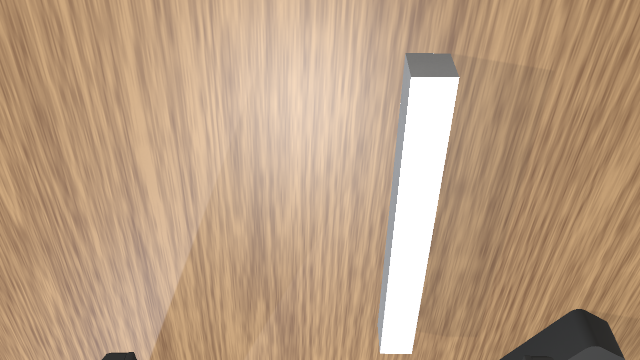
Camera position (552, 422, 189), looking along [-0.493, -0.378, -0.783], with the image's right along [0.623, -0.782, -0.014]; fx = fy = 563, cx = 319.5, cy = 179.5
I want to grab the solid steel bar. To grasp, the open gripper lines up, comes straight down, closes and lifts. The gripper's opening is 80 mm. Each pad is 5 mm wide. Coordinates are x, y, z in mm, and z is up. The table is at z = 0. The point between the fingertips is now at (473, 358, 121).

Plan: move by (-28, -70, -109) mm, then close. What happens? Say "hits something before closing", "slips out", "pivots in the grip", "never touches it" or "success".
success

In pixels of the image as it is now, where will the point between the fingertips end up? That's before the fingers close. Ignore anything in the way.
(413, 230)
